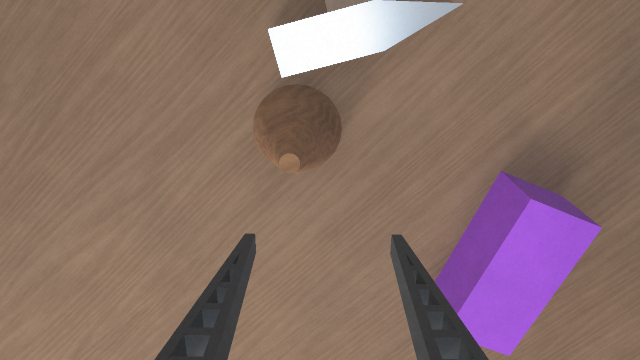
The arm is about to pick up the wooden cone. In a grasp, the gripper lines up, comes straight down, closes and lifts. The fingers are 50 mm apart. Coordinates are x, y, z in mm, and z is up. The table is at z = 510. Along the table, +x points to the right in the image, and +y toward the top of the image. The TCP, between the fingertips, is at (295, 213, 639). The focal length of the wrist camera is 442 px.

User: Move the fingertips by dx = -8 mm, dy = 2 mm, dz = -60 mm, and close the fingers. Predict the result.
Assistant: The fingers miss it, and close on air.

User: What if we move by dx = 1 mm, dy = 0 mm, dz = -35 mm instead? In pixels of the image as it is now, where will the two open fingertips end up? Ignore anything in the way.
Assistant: (269, 203) and (382, 204)

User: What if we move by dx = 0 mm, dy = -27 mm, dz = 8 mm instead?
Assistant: (256, 315) and (389, 317)

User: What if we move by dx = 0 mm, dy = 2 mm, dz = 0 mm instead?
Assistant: (255, 237) and (391, 238)

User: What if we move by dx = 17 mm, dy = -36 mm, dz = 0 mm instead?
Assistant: (304, 322) and (429, 323)

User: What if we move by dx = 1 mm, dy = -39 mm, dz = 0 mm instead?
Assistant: (264, 328) and (388, 329)

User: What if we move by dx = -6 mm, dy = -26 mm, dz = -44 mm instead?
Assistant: (258, 244) and (361, 245)

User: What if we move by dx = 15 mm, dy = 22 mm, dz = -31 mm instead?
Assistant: (299, 159) and (419, 160)

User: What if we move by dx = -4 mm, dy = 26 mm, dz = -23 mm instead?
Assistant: (250, 157) and (376, 158)
